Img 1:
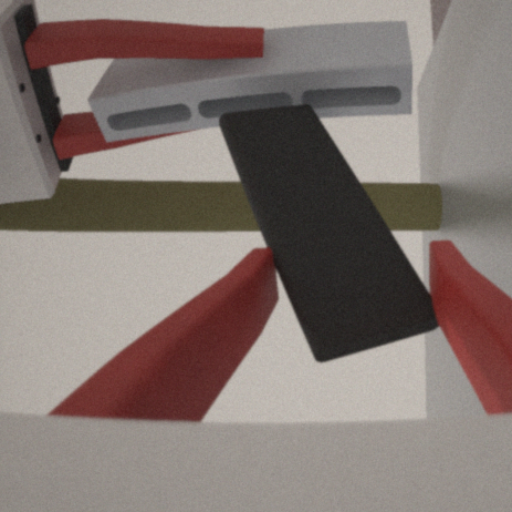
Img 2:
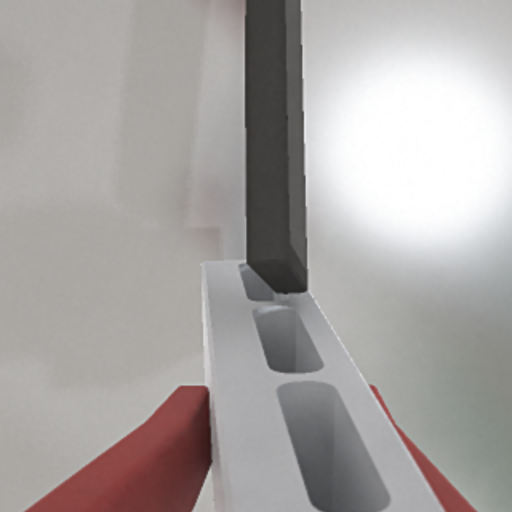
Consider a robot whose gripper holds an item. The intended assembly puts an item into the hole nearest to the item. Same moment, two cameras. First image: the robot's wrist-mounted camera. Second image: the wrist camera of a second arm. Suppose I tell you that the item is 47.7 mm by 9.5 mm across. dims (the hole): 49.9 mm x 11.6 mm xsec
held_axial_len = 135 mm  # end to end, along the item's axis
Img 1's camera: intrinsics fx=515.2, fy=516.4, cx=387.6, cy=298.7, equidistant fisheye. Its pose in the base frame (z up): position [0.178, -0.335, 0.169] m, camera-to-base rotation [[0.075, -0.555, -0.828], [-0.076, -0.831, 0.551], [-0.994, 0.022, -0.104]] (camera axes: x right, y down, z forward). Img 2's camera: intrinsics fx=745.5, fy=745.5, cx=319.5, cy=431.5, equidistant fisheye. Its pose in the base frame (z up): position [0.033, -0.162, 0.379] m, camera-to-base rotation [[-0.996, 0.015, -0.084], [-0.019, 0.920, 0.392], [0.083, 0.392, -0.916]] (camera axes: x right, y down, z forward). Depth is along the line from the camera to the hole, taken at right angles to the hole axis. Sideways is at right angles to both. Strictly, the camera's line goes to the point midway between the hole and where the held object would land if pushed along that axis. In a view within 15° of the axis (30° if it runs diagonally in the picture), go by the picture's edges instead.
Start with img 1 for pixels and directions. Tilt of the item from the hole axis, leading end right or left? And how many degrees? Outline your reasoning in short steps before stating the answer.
Leading end at [266, 115]
50 mm back along its center line: [298, 177]
If it were straight, that would be at [251, 185]
The difference has a component of 43.5 px right
At about 2.34 px/mm, that's 43.5 / 2.34 = 18.6 mm
Its tail end leans asin(18.6 / 50) = 22° that way, so its leading end points left
=> left, 22°

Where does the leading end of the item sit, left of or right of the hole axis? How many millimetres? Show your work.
Leading end at [266, 115], hole at [244, 105]
Gap along the axis ≈ 9.9 mm
Pushed straight in, it lands at [268, 104]
Its miss has a component of 23.4 px right
Scale that way ≈ 1.95 px/mm
Offset = 23.4 / 1.95 = 12.0 mm
=> right, 12.0 mm

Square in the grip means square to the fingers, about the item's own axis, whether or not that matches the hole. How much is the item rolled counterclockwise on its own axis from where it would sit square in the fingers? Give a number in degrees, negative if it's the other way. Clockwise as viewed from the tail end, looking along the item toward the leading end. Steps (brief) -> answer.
Across its leading end, its midline runs from [219, 121] to [310, 110]
Square in the fingers, that would run from [221, 131] to [310, 101]
So it's rolled about 15° clockwise
=> -15

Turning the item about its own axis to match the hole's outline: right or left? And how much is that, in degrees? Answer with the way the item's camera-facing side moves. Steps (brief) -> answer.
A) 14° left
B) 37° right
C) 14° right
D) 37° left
Across its leading end, its midline runs from [219, 121] to [310, 110]
Matched to the hole, that would run from [221, 130] to [310, 101]
So it's rolled about 14° right
=> A
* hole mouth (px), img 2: [284, 335]
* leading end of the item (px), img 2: [280, 280]
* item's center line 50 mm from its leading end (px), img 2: [277, 90]
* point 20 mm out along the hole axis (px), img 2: [284, 250]
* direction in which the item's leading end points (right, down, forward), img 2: [0.03, 1.00, 0.04]
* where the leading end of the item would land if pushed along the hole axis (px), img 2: [280, 319]
